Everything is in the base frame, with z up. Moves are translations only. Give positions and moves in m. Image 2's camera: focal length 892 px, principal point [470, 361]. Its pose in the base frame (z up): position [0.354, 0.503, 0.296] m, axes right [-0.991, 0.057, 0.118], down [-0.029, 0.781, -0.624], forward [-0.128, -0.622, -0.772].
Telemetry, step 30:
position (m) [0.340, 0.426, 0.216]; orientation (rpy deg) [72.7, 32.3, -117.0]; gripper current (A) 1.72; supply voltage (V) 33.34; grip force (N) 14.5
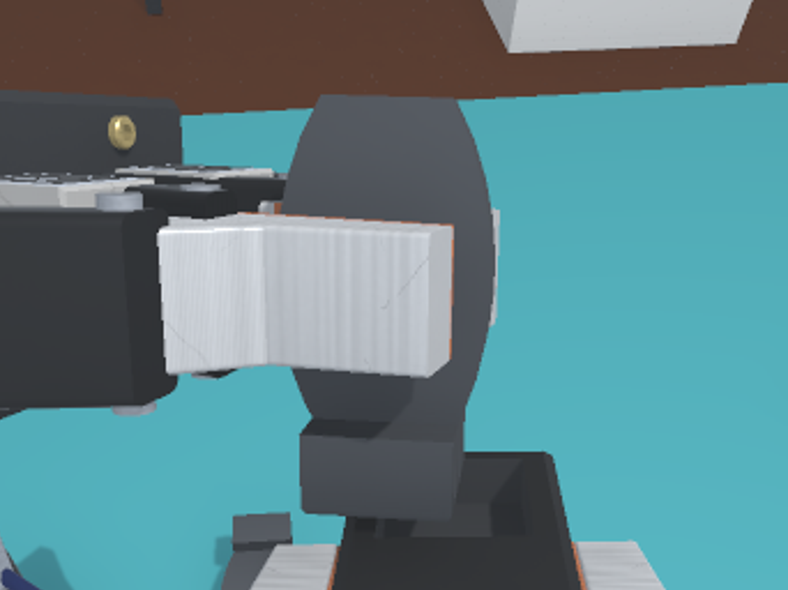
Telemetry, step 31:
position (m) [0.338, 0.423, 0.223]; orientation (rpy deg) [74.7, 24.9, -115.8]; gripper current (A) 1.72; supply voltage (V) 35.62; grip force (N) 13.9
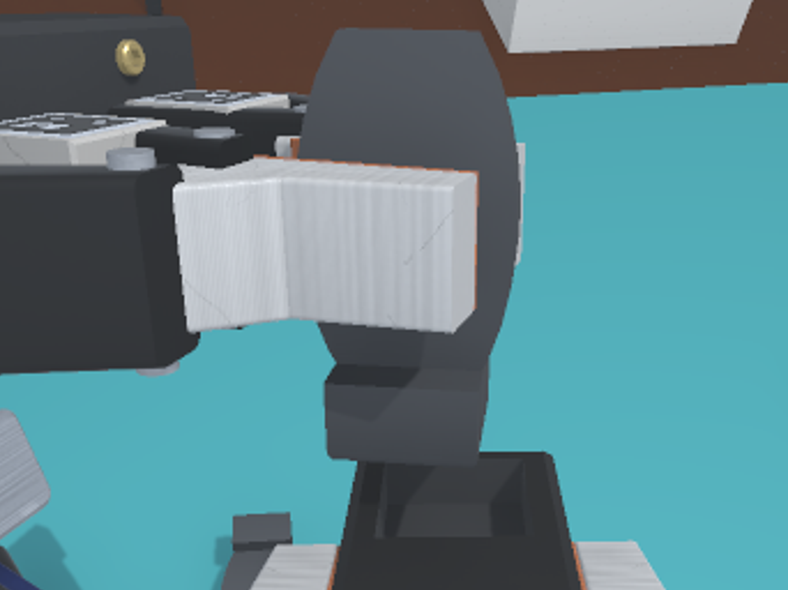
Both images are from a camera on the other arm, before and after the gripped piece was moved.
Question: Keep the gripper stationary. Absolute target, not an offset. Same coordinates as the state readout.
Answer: [0.338, 0.423, 0.223]

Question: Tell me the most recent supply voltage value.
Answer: 35.62 V

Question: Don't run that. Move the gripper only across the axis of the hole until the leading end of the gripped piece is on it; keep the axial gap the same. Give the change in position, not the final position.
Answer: [-0.005, 0.002, 0.001]

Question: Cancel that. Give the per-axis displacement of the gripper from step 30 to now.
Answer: [-0.002, -0.003, 0.007]
